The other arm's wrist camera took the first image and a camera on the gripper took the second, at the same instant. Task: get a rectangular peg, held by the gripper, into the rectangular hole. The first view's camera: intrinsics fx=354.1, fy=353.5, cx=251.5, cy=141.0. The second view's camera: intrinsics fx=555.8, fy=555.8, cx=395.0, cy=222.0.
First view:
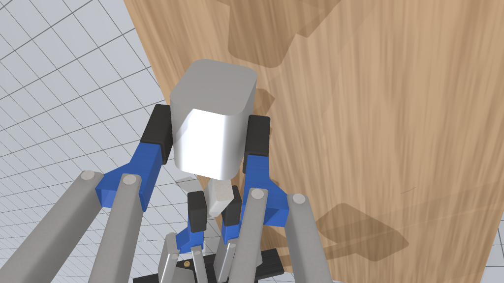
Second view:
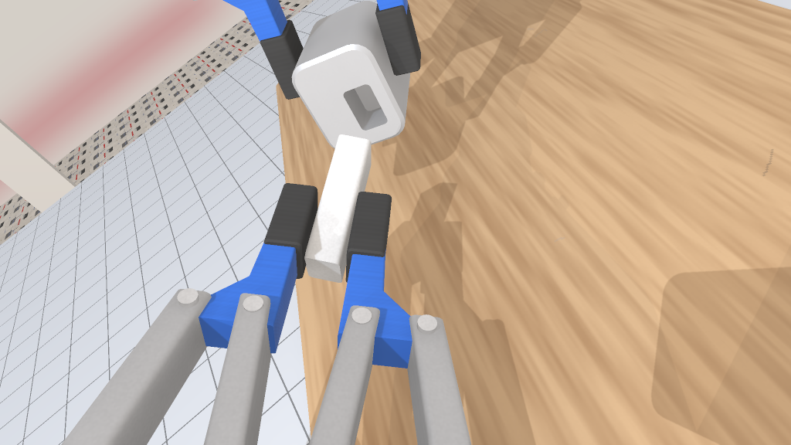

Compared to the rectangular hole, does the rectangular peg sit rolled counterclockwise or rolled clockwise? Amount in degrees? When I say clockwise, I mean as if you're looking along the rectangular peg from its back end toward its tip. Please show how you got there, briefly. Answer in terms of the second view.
Across its tip, its midline runs from (339, 148) to (371, 154)
Matched to the rectangular hole, that would run from (342, 153) to (369, 149)
So it's rolled about 30° clockwise
=> 30° clockwise
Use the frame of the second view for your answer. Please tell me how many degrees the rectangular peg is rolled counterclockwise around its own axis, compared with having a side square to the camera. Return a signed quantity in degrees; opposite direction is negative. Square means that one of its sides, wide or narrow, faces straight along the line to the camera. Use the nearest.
9
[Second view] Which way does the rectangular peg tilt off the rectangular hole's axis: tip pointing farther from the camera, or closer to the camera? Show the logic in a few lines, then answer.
Tip at (355, 151)
30 mm back along its center line: (332, 237)
If it were straight, that would be at (341, 213)
The difference has a component of 31.0 px farther from the camera
At about 2.55 px/mm, that's 31.0 / 2.55 = 12.2 mm
Its back end leans asin(12.2 / 30) = 24° that way, so its tip points closer to the camera
=> closer
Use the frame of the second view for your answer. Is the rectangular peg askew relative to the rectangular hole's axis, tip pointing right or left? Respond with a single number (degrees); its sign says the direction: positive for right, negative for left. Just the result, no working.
2
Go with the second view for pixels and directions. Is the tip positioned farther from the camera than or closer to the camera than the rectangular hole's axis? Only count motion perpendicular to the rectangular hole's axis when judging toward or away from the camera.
closer
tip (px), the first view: (223, 186)
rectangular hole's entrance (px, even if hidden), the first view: (224, 147)
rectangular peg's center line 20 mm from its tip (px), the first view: (215, 196)
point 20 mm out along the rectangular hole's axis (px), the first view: (223, 173)
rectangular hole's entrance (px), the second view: (365, 108)
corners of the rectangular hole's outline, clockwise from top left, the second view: (341, 93), (368, 83), (388, 122), (363, 131)
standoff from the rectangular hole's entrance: 29.0 mm
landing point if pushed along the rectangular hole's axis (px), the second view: (365, 104)
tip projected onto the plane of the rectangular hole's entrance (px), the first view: (225, 149)
